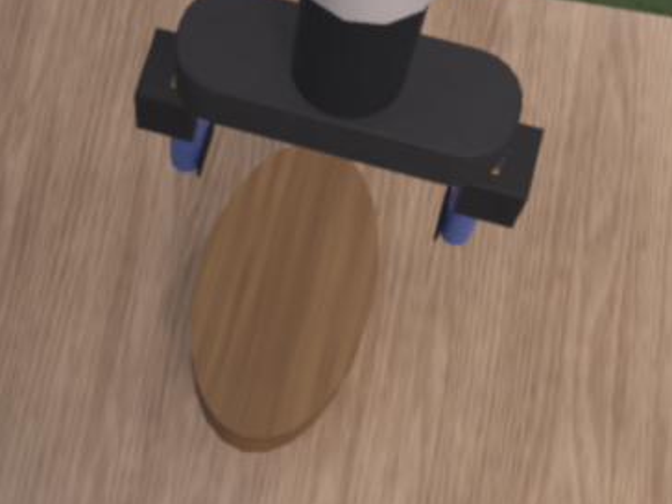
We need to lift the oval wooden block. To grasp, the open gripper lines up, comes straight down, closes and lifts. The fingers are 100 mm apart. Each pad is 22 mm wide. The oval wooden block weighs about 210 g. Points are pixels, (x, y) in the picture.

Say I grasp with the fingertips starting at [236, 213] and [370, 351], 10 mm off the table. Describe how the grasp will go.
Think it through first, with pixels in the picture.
Way in: a finger hits the oval wooden block at [244, 191].
Answer: A finger hits the oval wooden block on the way in.
